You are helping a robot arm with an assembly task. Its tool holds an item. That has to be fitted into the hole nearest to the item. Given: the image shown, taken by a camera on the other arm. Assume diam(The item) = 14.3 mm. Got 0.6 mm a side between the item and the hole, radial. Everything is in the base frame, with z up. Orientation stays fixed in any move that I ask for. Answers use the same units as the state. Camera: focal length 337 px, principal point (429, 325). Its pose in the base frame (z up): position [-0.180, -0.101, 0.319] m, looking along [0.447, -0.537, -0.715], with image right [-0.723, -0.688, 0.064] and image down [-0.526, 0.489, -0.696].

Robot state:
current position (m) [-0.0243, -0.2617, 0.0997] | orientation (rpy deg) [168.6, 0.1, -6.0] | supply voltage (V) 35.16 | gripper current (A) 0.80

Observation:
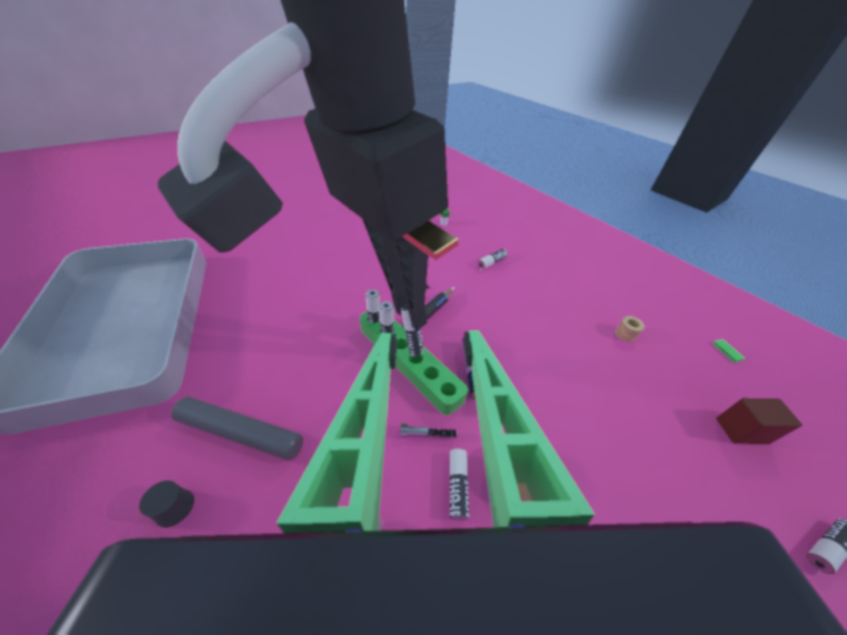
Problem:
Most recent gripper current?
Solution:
0.80 A

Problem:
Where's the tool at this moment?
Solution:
[-0.0243, -0.2617, 0.0997]

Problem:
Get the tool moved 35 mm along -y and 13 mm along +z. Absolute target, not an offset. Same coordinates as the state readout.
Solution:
[-0.0243, -0.2967, 0.1127]
